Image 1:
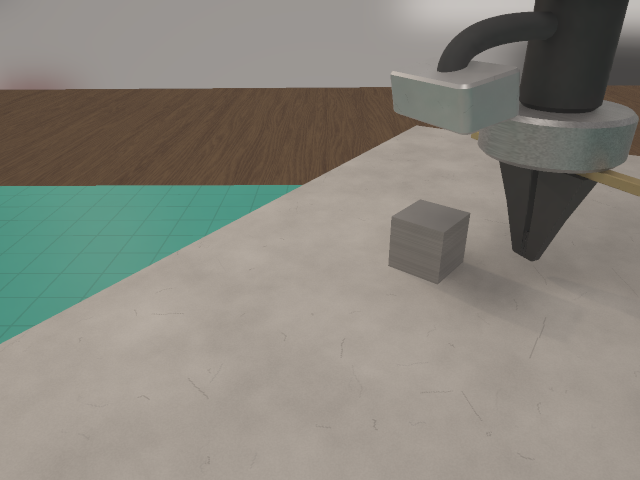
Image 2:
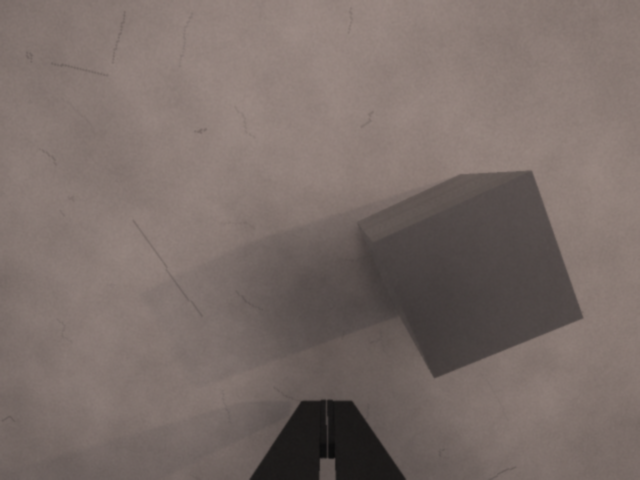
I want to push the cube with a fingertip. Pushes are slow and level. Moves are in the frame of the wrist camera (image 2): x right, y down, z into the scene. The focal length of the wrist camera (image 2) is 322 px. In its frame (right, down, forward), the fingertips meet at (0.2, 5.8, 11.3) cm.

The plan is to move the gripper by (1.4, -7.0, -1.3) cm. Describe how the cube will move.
It slides, and turns clockwise by about 25° (seen from above).

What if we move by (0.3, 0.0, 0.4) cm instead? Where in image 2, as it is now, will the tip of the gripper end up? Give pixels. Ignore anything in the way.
(336, 401)

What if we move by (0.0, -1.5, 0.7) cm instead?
(325, 355)
